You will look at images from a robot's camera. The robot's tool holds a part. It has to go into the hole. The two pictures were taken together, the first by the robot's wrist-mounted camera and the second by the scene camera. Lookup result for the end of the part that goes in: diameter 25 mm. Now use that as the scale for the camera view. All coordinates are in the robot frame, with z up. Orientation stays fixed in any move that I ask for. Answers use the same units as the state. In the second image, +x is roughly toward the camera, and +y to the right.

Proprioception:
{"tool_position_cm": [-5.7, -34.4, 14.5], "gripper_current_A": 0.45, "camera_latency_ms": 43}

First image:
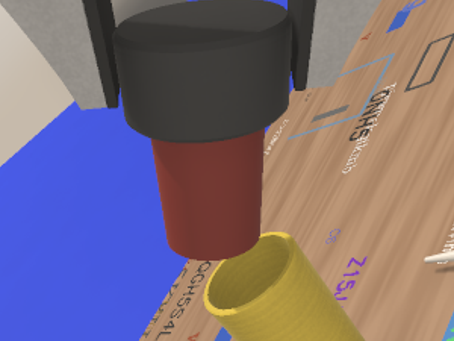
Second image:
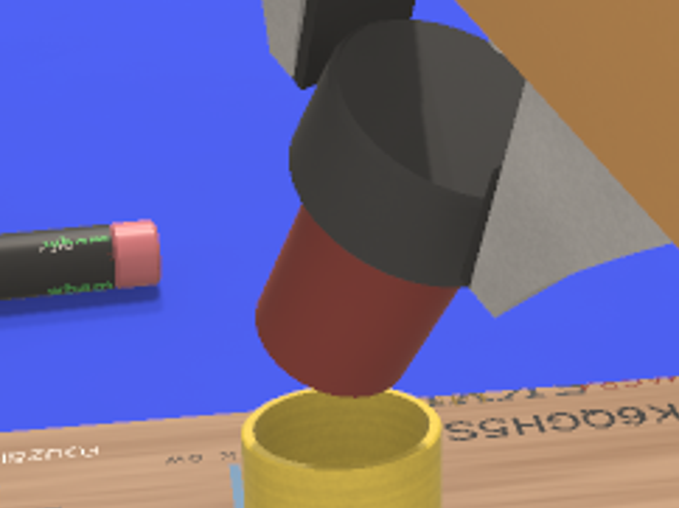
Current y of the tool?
-34.4 cm

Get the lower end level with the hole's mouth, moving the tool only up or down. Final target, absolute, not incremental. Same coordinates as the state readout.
[-5.7, -34.4, 13.0]
